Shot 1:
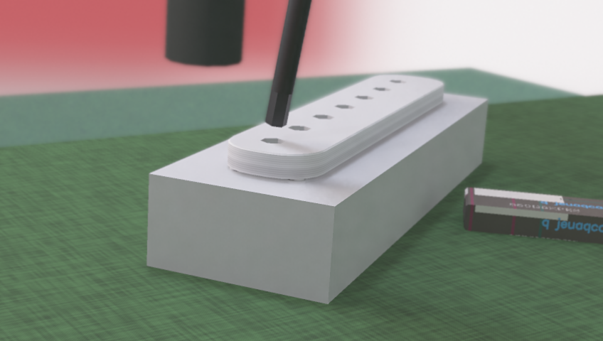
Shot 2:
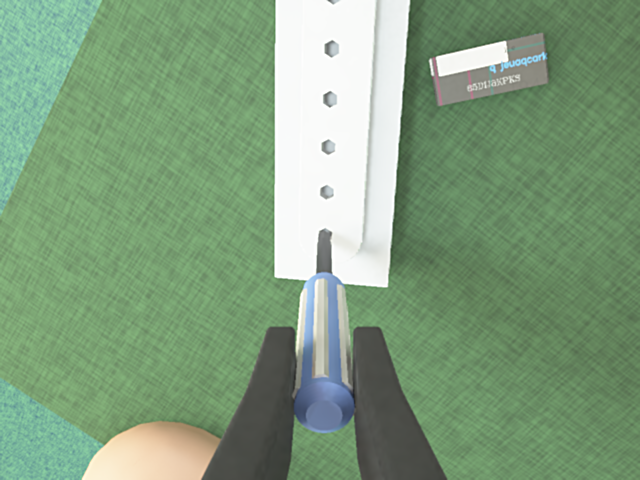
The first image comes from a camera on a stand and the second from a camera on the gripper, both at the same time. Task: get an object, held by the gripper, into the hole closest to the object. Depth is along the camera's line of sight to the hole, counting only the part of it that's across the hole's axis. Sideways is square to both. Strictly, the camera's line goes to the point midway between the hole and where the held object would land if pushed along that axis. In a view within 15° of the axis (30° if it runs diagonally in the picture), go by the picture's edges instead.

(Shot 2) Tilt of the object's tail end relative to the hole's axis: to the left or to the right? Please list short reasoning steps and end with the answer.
Tip at (324, 237)
50 mm back along its center line: (324, 282)
If it were straight, that would be at (303, 281)
The difference has a component of 19.3 px to the right
At about 2.77 px/mm, that's 19.3 / 2.77 = 7.0 mm
Its tail end leans asin(7.0 / 50) = 8° that way, so its tip points to the left
Answer: right

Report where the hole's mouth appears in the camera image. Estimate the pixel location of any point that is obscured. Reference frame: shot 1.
(272, 140)

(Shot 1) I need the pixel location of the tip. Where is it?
(275, 124)

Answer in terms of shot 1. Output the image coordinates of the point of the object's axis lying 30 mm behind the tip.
(295, 22)

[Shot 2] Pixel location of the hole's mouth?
(325, 235)

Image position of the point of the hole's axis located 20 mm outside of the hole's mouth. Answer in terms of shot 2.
(318, 250)

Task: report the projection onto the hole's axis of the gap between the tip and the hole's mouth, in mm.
4.7 mm

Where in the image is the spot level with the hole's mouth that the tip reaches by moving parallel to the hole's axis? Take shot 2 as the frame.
(325, 233)

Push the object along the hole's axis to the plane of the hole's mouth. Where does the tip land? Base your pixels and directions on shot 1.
(274, 140)
